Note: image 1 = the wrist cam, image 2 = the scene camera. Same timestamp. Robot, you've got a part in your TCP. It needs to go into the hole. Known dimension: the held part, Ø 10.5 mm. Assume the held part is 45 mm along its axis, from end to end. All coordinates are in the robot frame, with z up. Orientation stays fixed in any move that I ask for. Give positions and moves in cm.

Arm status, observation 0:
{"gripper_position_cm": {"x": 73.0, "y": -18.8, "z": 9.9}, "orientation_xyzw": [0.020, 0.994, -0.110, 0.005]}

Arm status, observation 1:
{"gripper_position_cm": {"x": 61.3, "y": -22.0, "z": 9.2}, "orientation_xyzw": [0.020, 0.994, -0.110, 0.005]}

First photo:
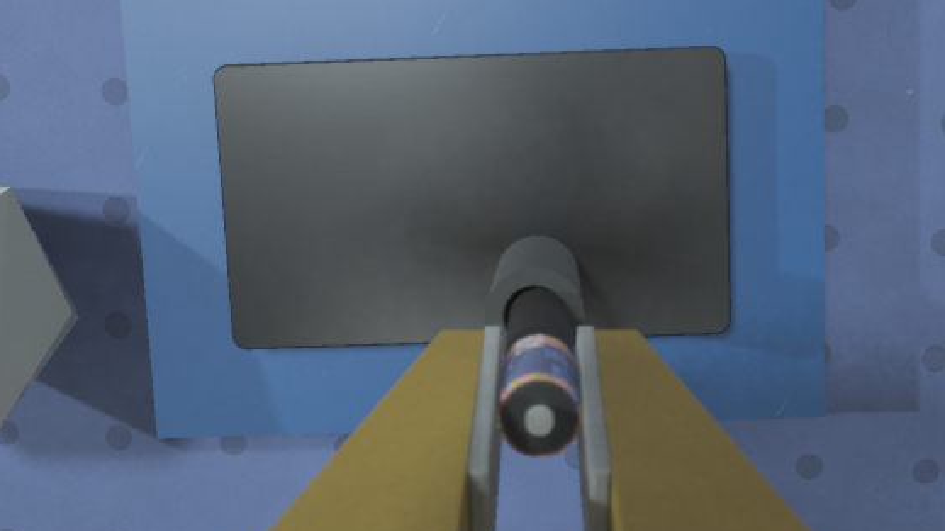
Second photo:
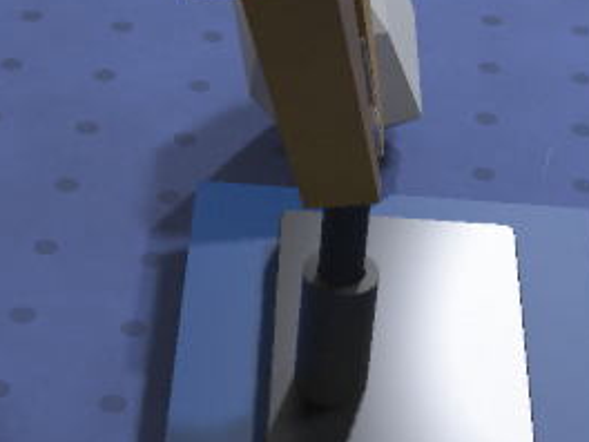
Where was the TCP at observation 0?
{"x": 73.0, "y": -18.8, "z": 9.9}
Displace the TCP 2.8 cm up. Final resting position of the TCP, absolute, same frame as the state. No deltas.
{"x": 61.3, "y": -22.0, "z": 12.0}
